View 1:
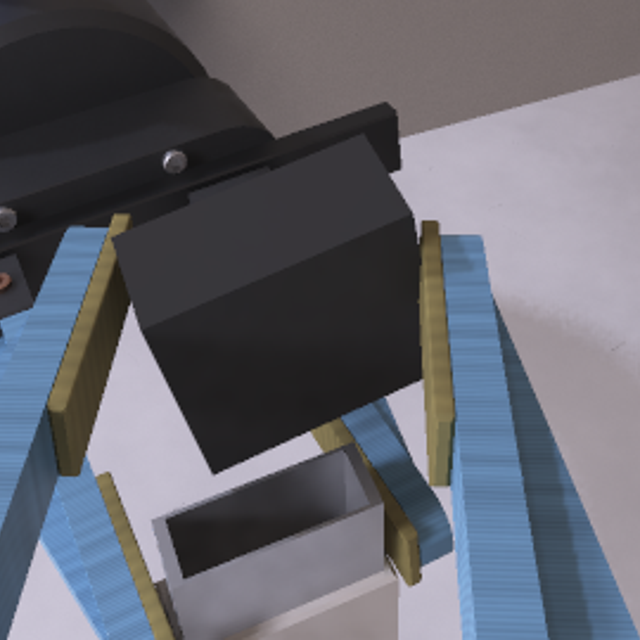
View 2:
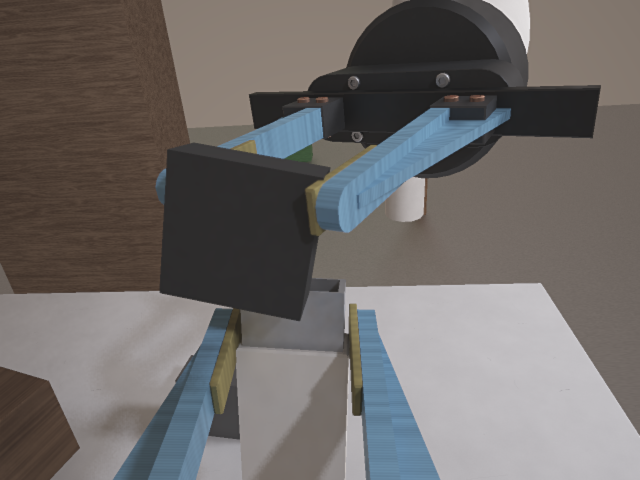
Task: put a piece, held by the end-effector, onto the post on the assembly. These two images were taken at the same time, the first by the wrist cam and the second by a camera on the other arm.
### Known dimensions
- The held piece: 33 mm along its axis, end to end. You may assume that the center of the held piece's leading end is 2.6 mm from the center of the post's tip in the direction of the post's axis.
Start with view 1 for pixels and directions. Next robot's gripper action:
Tilt the piece's tail end 8° to the right and 3° away from the viewer, pivoting on its leading end. Move the piece 7.1 mm to the left and 16.7 mm toward the viewer. Then slide it straight on.

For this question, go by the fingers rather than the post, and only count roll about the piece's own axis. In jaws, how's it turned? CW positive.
-24°

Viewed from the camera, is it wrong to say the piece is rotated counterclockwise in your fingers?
No
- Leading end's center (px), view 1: [310, 379]
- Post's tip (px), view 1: [267, 511]
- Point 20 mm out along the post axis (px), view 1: [256, 418]
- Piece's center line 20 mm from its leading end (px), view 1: [280, 291]
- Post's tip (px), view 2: [294, 283]
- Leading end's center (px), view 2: [238, 294]
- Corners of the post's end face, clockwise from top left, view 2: [248, 274], [346, 279], [344, 293], [239, 288]
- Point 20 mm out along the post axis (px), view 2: [293, 211]
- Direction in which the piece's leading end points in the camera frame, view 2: [-0.16, 0.94, 0.31]
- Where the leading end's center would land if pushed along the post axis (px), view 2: [238, 304]
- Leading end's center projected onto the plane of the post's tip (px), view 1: [311, 390]
